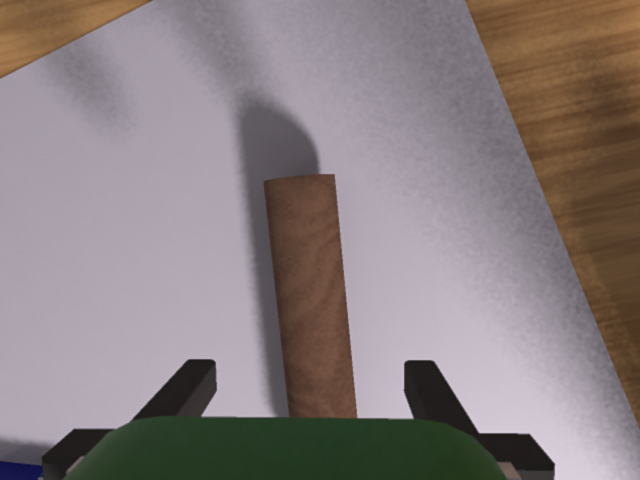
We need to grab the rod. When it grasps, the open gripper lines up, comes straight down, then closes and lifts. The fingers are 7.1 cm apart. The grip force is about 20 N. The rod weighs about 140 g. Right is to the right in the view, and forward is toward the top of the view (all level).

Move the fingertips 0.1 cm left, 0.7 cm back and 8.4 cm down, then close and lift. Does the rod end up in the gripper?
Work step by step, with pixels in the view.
Open fingertips: (257, 325) and (376, 325)
Their height above the table: 2.3 cm
Way in: clear.
The fingers overlap it by 1.9 cm from their tips.
Width at the pads: 4.1 cm
Once gripped, the pads press on it about 5° from head-on.
Weight: about 140 g
Center of mass: (314, 325), 0.2 cm horizontally from the middle of where it's gripped
The pads can hold that.
Answer: Yes

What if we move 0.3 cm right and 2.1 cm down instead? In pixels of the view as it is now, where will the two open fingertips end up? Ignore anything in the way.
(239, 354) and (403, 355)

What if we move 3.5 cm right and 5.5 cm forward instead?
(306, 232) and (503, 230)

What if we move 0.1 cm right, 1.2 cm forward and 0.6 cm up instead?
(214, 350) and (409, 351)

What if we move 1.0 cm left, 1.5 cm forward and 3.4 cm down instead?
(217, 312) and (370, 312)

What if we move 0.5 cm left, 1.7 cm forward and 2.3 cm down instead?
(220, 316) and (383, 316)

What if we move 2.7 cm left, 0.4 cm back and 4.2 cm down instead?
(188, 345) and (333, 345)

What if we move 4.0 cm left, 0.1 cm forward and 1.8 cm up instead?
(86, 392) and (293, 394)
